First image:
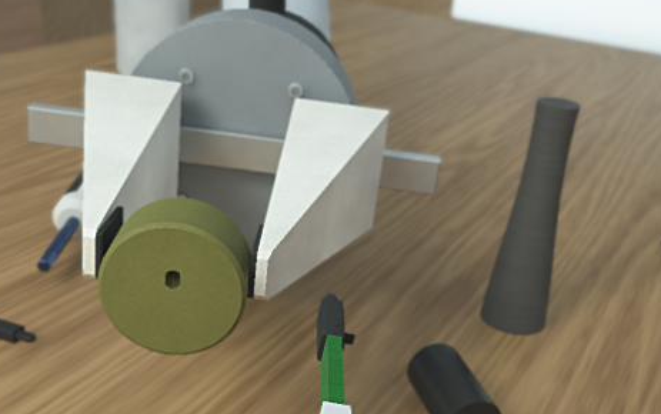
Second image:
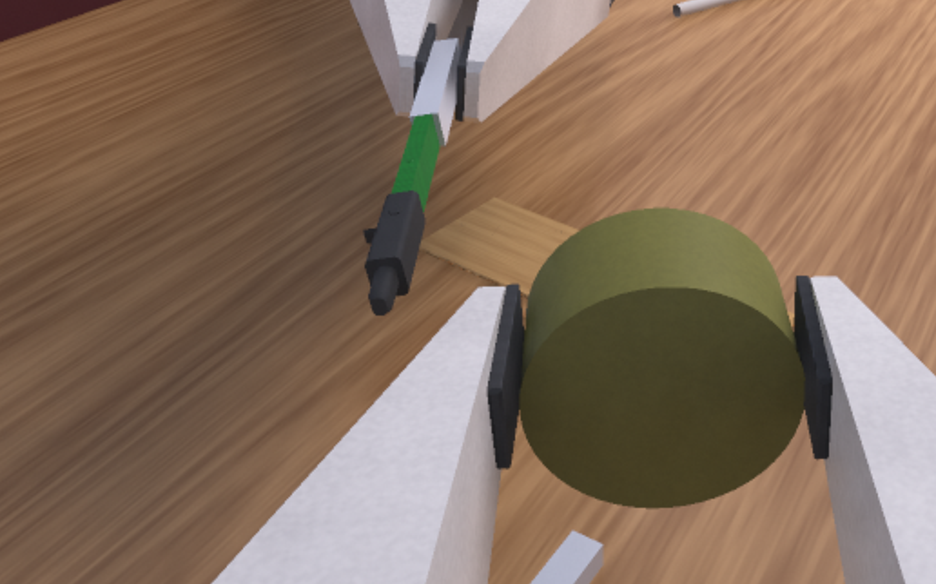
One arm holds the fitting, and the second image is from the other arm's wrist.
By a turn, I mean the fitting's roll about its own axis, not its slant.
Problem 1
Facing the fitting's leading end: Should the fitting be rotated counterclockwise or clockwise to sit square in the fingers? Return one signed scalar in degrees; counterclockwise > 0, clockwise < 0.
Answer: -14
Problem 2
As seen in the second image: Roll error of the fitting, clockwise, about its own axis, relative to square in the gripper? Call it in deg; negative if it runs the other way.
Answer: -14
